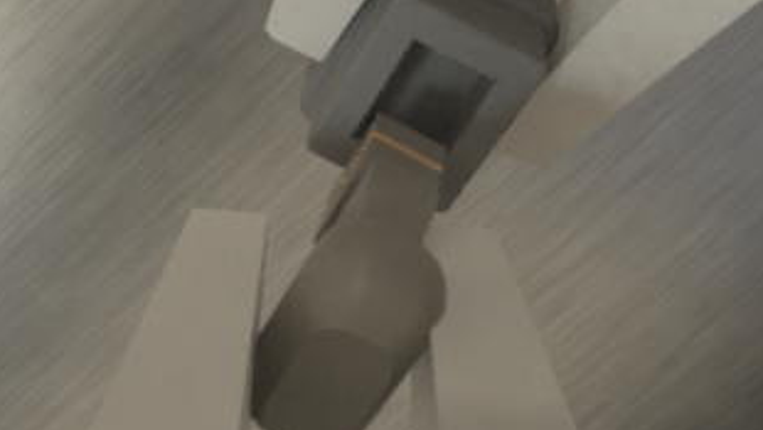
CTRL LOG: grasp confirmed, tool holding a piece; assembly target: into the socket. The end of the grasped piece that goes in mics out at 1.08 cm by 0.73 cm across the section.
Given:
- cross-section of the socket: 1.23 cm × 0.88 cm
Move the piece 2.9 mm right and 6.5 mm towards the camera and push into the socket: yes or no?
No. Tilt the piece's tail end 4.8° right and 2.4° away from the camera, pivoting on its tip. Then make that move, and push it straight in.
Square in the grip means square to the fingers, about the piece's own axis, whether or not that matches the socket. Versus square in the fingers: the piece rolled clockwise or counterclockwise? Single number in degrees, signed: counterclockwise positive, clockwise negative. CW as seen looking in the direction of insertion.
-23.0
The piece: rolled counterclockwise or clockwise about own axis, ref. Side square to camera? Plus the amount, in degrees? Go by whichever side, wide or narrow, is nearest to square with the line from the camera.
15.1° clockwise
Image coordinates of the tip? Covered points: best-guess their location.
(387, 169)
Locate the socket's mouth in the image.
(422, 111)
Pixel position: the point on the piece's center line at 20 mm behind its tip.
(355, 284)
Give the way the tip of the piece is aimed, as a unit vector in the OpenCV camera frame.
[0.20, -0.55, 0.81]
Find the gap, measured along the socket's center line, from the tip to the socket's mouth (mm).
0.5
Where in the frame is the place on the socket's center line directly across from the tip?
(422, 114)
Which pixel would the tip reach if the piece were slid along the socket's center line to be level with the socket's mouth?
(387, 166)
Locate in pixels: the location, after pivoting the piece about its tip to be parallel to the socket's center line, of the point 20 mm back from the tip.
(374, 294)
